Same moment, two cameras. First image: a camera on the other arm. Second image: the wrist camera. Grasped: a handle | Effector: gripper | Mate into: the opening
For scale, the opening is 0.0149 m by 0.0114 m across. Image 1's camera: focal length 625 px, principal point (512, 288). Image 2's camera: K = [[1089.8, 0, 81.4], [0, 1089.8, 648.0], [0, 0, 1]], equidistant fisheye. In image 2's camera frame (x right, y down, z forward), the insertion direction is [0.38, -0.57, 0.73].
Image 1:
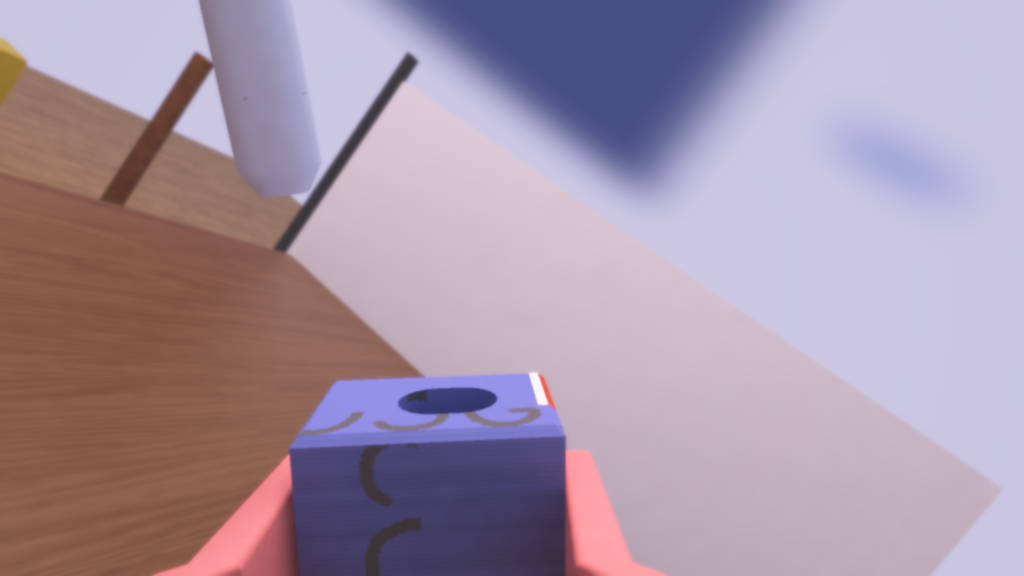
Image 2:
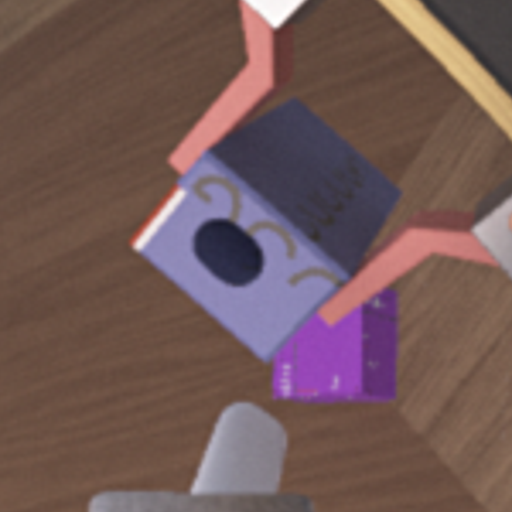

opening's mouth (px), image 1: (447, 400)
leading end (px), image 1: (285, 193)
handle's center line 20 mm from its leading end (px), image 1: (257, 53)
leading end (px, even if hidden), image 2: (255, 424)
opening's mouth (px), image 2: (228, 252)
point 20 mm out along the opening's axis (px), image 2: (197, 282)
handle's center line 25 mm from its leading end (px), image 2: (237, 484)
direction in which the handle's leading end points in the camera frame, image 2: [0.24, -0.54, 0.81]
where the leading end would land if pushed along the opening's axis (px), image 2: (295, 360)
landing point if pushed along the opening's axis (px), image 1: (301, 389)
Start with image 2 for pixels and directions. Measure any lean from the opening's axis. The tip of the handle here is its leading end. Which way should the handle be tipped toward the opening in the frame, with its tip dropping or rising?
rising
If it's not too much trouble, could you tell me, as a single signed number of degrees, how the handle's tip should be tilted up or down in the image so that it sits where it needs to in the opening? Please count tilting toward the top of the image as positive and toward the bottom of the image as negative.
+4°
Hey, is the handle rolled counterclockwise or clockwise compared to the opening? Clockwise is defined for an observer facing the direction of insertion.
counterclockwise
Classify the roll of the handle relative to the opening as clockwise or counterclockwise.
counterclockwise
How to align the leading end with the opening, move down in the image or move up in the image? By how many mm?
up, 19.9 mm
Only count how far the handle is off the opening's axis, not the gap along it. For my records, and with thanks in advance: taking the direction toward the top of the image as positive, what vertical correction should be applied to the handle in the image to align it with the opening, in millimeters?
+19.9 mm
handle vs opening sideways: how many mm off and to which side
14.9 mm, right
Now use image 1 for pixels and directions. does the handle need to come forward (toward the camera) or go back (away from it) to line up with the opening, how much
forward, 11.6 mm
